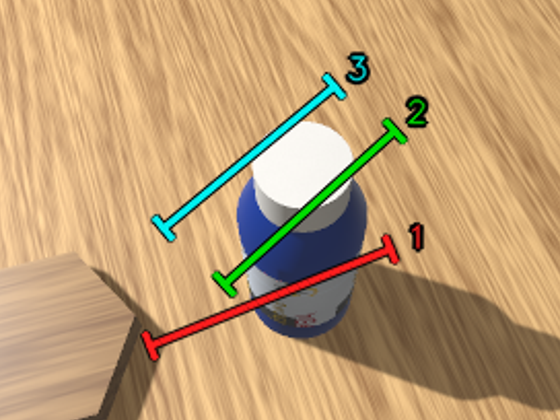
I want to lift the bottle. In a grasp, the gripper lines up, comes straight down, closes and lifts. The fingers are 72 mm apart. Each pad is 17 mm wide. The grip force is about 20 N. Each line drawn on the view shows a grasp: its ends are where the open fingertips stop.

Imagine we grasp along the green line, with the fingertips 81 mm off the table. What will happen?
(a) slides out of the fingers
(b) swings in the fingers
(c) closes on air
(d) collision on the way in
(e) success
e
